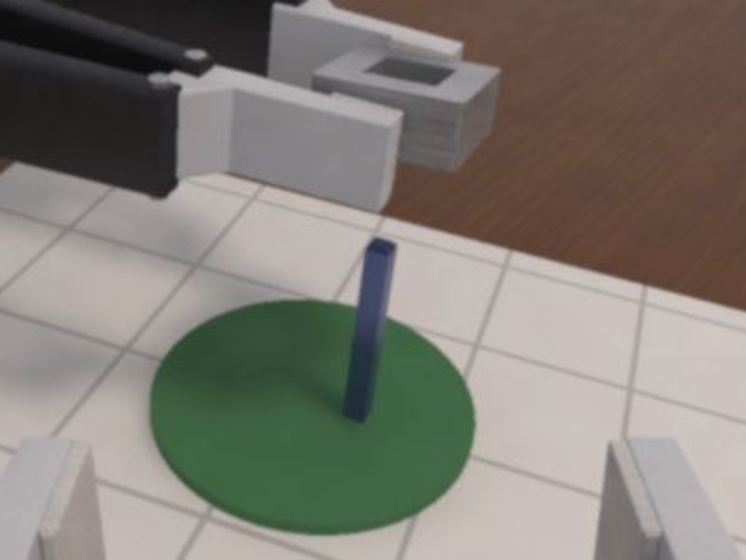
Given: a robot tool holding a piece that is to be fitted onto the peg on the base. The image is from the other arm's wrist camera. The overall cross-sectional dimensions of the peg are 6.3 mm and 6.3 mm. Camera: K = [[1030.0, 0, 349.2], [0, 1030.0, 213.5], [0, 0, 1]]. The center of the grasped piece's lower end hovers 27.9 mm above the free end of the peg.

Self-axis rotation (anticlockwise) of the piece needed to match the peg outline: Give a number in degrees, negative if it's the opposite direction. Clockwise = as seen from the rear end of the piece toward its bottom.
-1
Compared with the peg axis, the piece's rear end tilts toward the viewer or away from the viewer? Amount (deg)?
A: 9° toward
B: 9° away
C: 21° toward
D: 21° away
B
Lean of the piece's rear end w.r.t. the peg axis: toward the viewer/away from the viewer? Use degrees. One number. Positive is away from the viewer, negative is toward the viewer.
9
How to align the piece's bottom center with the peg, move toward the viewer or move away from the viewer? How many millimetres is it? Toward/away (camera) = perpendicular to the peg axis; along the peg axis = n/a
Toward, 3.5 mm
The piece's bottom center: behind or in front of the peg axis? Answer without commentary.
Behind
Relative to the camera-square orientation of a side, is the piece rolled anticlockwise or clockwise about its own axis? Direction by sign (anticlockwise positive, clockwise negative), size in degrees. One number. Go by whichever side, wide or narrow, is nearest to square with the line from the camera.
-16
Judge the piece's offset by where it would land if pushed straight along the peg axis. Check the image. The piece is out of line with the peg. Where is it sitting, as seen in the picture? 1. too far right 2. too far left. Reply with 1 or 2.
1
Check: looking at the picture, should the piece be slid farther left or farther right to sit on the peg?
Farther left
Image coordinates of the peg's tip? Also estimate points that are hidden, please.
(382, 241)
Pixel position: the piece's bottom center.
(402, 135)
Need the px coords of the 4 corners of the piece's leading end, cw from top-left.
(304, 140), (359, 103), (492, 131), (454, 173)
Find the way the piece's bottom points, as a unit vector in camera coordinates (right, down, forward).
[-0.10, 0.92, 0.39]
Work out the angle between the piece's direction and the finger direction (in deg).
86°
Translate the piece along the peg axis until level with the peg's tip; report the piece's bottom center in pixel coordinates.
(387, 234)
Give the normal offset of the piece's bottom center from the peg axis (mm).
3.6 mm
